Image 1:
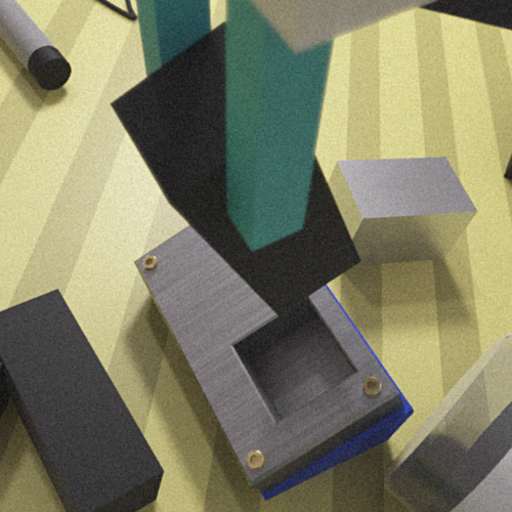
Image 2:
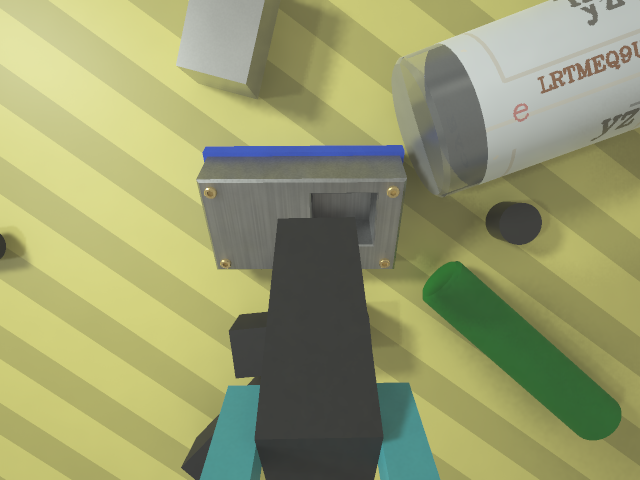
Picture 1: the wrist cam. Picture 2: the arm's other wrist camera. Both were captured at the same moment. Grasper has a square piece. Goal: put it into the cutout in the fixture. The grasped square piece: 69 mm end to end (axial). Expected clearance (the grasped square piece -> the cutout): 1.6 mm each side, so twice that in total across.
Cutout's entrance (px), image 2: (343, 221)
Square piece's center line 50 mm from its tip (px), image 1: (234, 162)
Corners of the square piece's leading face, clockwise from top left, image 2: (277, 218), (355, 217), (351, 271), (283, 272)
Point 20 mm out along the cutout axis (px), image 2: (345, 249)
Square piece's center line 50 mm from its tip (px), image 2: (318, 380)
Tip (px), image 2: (317, 246)
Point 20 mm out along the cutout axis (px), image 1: (276, 340)
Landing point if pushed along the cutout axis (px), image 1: (320, 299)

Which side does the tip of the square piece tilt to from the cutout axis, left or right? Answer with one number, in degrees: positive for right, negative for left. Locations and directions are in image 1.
2

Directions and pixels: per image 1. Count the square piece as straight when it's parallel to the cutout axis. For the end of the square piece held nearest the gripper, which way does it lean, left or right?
left

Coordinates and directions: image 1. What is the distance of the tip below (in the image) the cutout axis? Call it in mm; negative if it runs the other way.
-18
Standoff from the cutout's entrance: 38 mm
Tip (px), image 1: (294, 251)

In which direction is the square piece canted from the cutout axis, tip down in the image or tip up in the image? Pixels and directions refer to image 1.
Up

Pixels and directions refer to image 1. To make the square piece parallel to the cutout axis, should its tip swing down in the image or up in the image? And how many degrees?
Down, 2°
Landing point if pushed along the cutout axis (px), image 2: (318, 188)
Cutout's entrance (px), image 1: (291, 357)

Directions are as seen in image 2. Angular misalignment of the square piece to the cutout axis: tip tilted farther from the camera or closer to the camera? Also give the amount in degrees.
Closer, 3°

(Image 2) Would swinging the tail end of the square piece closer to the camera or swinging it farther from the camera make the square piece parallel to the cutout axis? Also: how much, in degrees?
Closer, 3°
